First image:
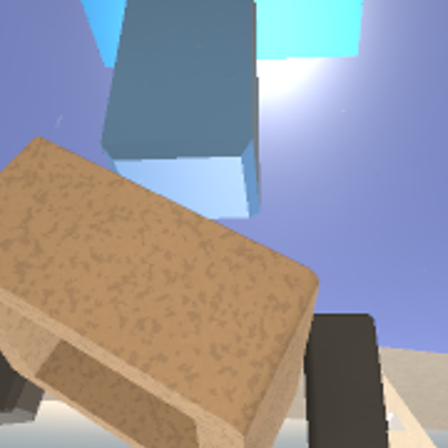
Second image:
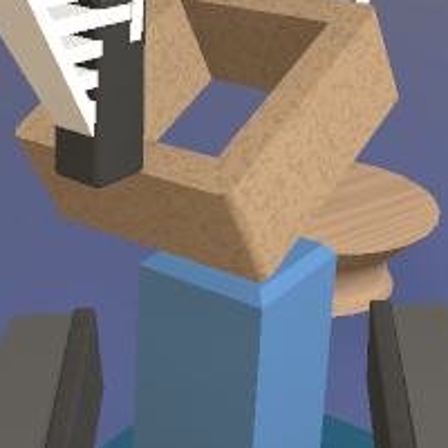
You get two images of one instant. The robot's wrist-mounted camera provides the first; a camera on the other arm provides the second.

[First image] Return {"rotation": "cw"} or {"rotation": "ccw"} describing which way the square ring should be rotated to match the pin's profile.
{"rotation": "ccw"}
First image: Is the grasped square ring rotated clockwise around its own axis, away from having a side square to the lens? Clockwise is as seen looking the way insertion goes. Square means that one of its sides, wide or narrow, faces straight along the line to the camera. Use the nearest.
no
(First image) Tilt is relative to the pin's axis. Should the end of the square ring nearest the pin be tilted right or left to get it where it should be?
left
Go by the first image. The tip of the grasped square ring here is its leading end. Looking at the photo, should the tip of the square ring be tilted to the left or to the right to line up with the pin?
To the left.
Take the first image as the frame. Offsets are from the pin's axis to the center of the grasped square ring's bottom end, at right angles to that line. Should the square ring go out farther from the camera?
Yes
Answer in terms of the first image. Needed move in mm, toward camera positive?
-3.1 mm
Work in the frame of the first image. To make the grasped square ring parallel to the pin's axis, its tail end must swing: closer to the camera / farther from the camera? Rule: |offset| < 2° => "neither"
neither
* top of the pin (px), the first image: [185, 191]
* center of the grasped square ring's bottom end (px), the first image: [176, 275]
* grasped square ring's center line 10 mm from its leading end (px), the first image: [138, 332]
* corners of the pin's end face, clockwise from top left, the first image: [113, 160], [240, 156], [249, 217], [138, 220]
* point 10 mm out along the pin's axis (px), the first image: [182, 244]
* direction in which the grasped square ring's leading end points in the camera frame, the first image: [0.47, -0.63, 0.62]
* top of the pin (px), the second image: [241, 248]
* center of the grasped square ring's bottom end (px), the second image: [231, 154]
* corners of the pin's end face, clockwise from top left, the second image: [156, 252], [226, 212], [322, 243], [259, 289]
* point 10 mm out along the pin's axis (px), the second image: [244, 195]
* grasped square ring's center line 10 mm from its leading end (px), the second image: [213, 111]
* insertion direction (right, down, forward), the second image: [-0.08, 0.96, 0.27]
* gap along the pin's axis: 16.6 mm
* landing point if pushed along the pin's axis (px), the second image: [226, 243]
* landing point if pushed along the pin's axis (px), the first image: [183, 181]
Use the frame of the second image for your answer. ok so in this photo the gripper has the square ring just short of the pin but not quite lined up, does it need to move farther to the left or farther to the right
farther to the right
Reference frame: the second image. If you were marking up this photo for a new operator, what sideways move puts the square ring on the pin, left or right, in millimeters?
Right, 2.7 mm
